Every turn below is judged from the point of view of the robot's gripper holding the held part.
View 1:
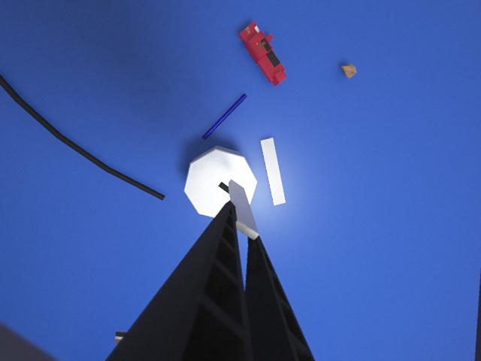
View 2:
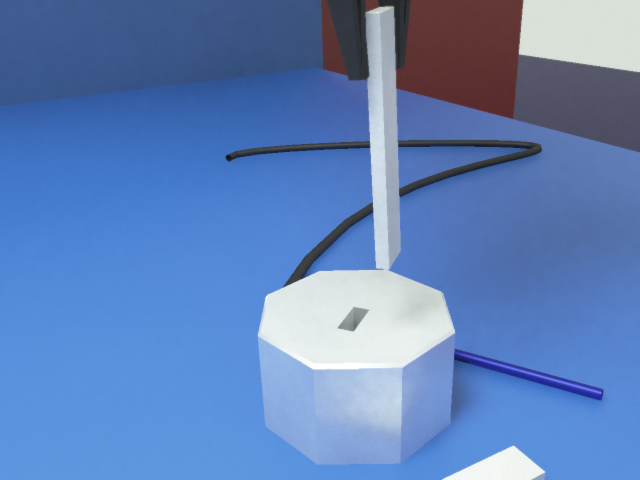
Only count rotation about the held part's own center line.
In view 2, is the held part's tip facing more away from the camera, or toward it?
Away

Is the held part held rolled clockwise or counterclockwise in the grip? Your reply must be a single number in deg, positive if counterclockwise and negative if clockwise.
+14
